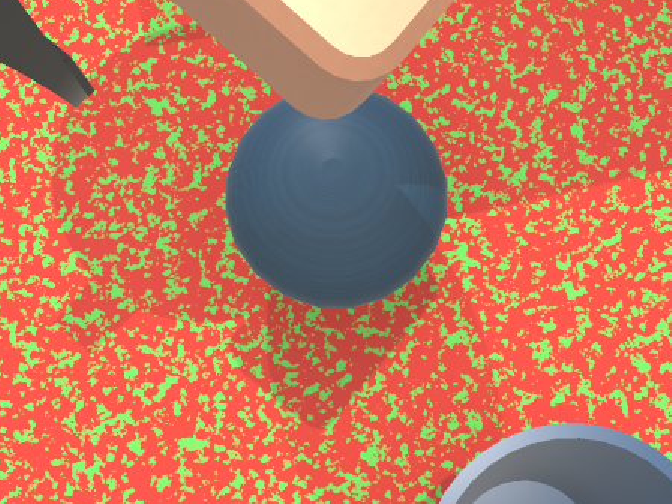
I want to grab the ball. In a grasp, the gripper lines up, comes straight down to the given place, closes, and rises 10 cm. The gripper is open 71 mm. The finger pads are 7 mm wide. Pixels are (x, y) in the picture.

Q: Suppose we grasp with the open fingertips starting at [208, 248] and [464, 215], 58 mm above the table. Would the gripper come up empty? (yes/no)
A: yes
